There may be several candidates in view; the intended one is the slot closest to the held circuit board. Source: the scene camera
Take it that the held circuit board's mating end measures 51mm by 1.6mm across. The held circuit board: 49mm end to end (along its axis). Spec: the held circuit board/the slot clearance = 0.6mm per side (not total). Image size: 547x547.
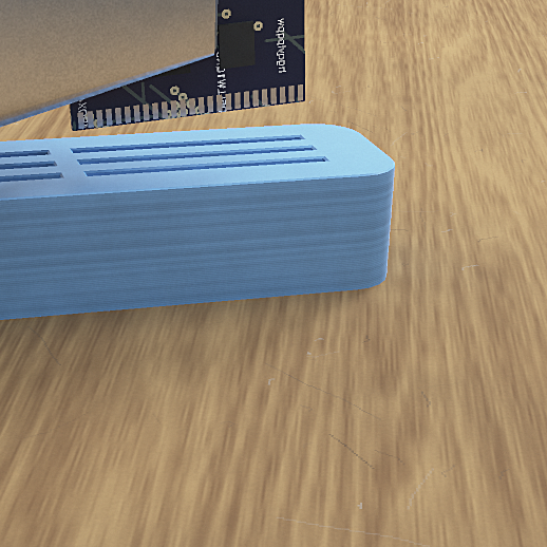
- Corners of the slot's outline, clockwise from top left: [78, 160], [311, 145], [315, 149], [80, 163]
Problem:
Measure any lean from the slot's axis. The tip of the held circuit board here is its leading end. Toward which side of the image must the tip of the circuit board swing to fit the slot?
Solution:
Left
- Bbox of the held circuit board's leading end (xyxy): [74, 99, 302, 131]
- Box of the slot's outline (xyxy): [78, 145, 315, 163]
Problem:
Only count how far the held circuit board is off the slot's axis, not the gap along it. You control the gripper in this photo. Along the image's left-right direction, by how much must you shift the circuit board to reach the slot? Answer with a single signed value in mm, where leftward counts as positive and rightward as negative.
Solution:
-2.1 mm
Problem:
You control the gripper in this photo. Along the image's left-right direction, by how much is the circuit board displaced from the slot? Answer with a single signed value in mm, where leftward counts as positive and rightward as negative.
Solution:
+2.1 mm
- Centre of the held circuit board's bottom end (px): [189, 115]
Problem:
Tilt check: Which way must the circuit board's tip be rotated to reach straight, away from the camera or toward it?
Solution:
The tip must be rotated 5° toward the camera.
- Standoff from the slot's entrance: 8.8 mm
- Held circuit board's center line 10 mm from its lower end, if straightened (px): [190, 68]
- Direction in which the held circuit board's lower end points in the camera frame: [0.05, 0.86, 0.51]
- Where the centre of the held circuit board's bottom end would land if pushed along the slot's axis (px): [189, 155]
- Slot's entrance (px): [198, 154]
